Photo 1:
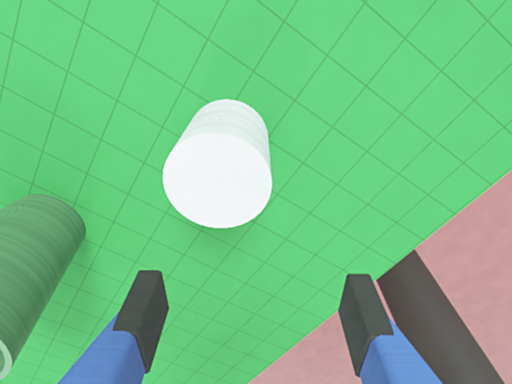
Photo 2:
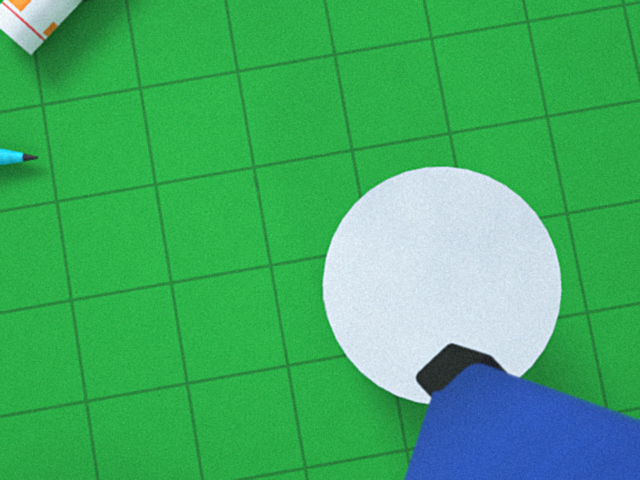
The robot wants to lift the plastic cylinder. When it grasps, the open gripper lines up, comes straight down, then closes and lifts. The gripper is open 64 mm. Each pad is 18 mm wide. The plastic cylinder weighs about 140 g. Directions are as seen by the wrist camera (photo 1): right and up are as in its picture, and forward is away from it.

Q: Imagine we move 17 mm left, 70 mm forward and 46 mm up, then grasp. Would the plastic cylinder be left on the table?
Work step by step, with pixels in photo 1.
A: Open fingertips: (173, 174) and (280, 176)
Their height above the table: 37 mm
Way in: clear.
The fingers overlap it by 27 mm from their tips.
Width at the pads: 54 mm
Once gripped, the pads press on it head-on.
Weight: about 140 g
Center of mass: (223, 158), 8 mm horizontally from the middle of where it's gripped
The pads can hold that.
Answer: No

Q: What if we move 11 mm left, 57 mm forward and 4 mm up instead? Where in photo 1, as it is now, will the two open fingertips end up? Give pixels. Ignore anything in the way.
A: (177, 248) and (292, 250)

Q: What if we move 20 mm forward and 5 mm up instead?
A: (180, 263) and (328, 266)

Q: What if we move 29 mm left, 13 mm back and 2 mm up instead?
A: (65, 296) and (264, 300)

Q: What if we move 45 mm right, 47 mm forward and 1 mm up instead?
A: (278, 257) and (400, 259)

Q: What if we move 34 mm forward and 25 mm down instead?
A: (187, 319) and (321, 322)

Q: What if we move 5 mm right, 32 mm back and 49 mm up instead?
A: (147, 141) and (396, 145)

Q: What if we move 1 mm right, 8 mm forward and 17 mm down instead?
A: (175, 326) and (338, 328)
